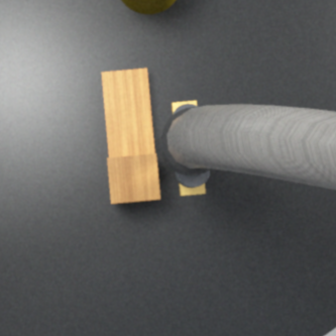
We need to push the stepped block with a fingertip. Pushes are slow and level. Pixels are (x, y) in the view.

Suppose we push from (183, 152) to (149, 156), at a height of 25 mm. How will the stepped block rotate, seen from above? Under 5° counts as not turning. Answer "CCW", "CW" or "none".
none
